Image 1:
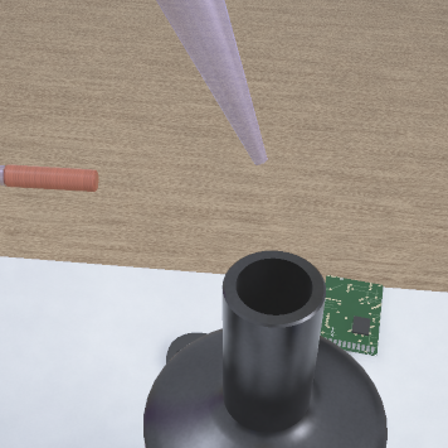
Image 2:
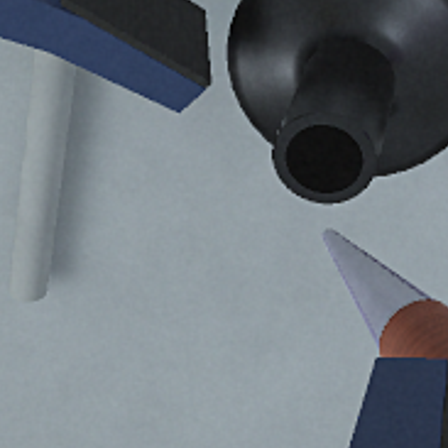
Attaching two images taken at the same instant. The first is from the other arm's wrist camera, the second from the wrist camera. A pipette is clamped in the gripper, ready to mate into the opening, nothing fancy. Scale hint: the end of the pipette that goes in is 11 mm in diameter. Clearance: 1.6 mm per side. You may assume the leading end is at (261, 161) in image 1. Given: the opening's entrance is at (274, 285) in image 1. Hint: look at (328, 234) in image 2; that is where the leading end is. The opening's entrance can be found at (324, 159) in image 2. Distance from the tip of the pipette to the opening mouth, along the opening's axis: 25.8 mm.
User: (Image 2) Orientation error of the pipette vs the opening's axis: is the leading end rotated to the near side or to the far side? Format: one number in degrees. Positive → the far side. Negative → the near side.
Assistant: +13.1
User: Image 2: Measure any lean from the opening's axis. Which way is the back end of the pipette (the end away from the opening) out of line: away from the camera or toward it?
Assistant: Toward it
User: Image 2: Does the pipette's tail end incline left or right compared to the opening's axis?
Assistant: Right
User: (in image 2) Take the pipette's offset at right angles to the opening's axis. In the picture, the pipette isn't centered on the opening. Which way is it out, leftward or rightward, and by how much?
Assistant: Rightward, 4 mm
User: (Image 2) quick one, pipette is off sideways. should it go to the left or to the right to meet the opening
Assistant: to the left
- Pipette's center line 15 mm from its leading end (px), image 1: (223, 74)
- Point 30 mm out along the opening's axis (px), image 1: (283, 153)
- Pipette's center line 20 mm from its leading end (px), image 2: (376, 289)
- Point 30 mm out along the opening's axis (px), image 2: (295, 246)
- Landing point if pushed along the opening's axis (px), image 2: (349, 161)
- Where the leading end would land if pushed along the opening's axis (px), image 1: (256, 272)
